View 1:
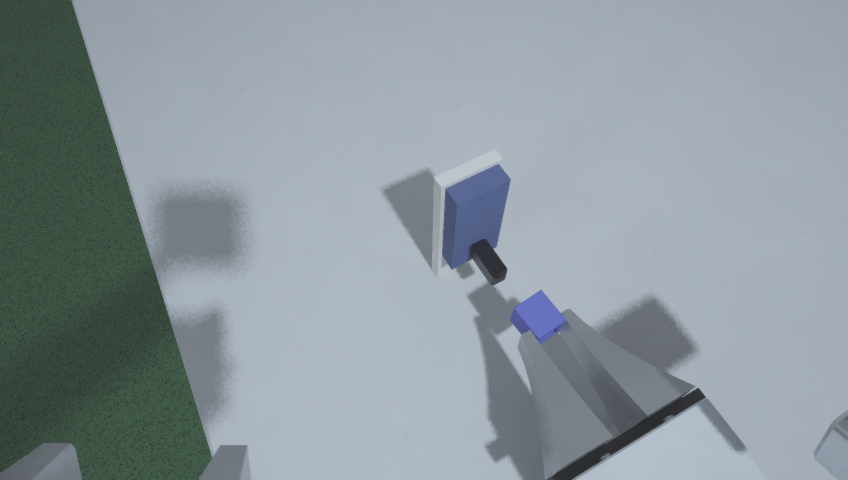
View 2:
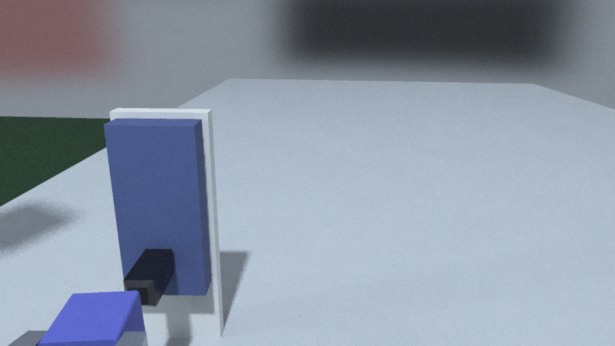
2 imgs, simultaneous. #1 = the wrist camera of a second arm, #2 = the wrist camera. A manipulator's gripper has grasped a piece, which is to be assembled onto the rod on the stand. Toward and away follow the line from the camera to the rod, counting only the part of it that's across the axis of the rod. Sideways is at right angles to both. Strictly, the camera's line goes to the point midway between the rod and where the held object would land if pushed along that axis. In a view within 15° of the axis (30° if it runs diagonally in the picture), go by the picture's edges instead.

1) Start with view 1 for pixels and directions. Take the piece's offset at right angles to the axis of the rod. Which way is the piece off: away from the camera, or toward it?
toward

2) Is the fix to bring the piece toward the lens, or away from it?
Away from the lens, 6.0 mm.

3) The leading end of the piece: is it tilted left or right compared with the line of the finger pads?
left

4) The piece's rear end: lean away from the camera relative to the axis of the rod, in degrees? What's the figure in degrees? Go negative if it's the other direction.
+4

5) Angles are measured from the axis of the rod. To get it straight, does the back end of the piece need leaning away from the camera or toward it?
Toward the camera

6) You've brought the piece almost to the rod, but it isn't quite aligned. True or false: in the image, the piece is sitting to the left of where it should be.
False

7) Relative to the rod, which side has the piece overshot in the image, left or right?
Right

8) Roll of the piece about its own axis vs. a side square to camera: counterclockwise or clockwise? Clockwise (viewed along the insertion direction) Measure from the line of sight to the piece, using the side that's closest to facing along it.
clockwise

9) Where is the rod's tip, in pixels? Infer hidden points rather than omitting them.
(500, 279)

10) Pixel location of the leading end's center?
(525, 304)

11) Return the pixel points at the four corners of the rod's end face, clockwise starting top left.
(496, 279), (506, 274), (505, 279), (495, 284)

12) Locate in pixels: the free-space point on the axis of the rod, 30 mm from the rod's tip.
(532, 323)

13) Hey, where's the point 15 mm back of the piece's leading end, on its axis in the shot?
(543, 327)

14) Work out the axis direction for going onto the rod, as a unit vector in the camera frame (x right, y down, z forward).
[-0.49, -0.75, 0.44]

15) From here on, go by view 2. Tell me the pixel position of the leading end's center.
(110, 318)

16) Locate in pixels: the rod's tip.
(138, 296)

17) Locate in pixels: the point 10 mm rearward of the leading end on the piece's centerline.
(98, 343)

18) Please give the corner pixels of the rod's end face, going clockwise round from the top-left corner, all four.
(126, 287), (147, 287), (149, 305), (129, 304)

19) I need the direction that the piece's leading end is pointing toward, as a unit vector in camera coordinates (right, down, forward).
[-0.07, -0.35, 0.93]

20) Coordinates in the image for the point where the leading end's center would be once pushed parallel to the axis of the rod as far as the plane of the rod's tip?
(137, 278)

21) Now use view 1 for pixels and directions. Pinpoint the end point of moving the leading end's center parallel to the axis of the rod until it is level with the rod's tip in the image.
(502, 273)

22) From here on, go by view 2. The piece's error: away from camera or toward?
Toward the camera.

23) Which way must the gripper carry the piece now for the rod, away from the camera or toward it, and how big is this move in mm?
Away from the camera, 5.8 mm.
